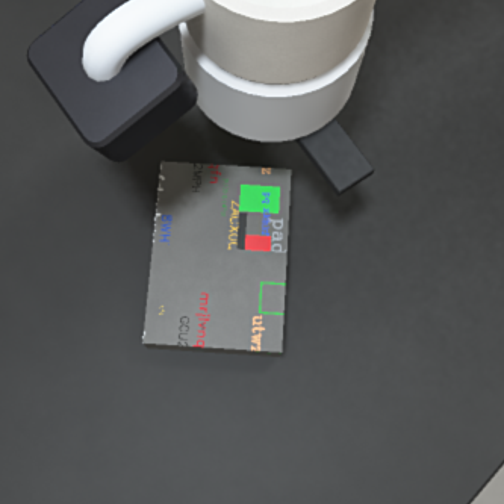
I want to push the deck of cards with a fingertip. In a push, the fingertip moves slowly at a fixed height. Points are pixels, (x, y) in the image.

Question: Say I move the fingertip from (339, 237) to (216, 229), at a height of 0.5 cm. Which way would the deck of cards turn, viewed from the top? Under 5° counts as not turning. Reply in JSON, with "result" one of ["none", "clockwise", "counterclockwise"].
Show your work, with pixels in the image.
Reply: In the image, it goes mostly left.
The center of mass is at (219, 258).
The push's line passes above the center of mass.
Pushing left, above the center of mass, turns it counterclockwise.
Answer: {"result": "counterclockwise"}
